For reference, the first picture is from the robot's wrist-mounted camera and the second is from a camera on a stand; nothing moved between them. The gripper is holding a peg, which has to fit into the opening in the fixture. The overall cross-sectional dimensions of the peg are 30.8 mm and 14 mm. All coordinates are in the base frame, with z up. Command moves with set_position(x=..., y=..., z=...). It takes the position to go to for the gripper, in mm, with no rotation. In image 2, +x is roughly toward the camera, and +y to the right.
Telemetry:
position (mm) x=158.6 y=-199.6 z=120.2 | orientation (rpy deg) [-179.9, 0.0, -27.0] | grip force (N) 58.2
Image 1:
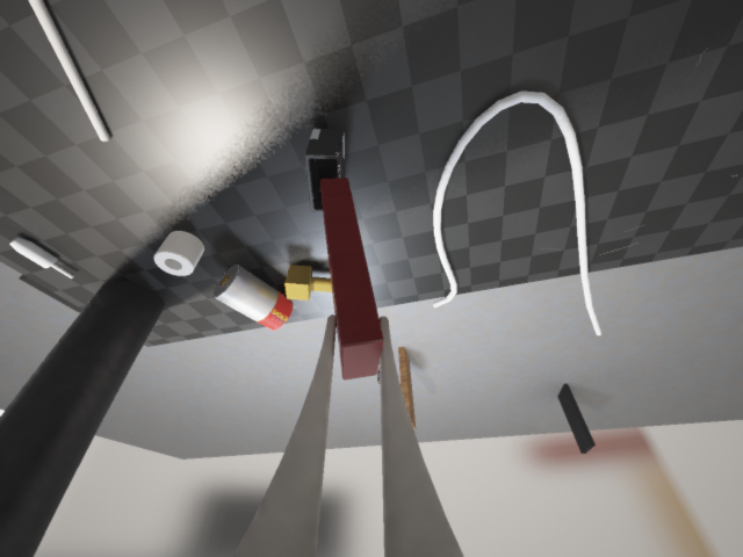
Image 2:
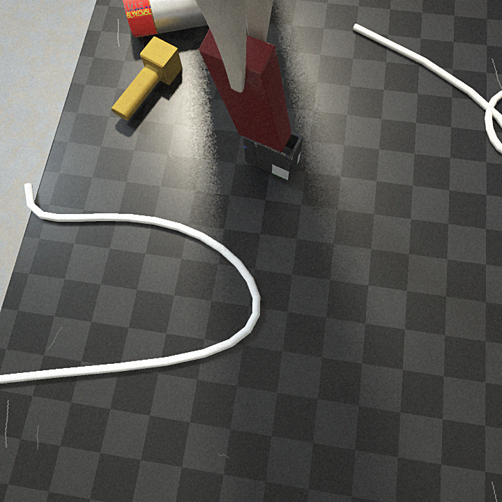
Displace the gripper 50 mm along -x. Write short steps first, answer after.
Now at x=158.6 y=-199.6 z=120.2
Move by x=-50.0 y=0.0 z=0.0
x: 158.6 - 50.0 = 108.6
y: -199.6 + 0.0 = -199.6
z: 120.2 + 0.0 = 120.2
So: set_position(x=108.6, y=-199.6, z=120.2)
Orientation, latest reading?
[-179.9, 0.0, -27.0]
